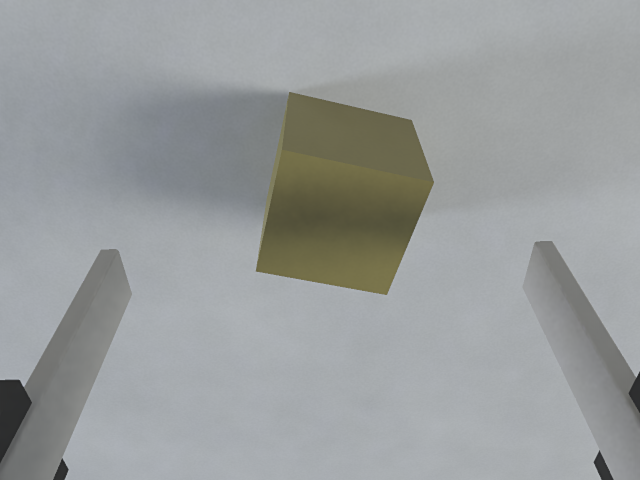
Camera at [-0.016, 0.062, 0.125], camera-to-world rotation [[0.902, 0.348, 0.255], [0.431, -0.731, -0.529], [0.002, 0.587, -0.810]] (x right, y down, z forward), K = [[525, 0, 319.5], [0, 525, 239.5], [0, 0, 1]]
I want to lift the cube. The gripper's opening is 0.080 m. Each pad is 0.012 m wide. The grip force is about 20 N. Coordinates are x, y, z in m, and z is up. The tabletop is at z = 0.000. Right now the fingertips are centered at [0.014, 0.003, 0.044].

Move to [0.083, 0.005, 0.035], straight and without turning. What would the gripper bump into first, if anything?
Nothing

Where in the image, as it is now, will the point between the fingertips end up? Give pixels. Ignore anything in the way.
[581, 335]

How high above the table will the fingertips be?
0.035 m

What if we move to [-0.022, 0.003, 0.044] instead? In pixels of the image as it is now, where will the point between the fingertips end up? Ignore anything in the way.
[148, 202]

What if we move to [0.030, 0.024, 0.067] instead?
[482, 304]
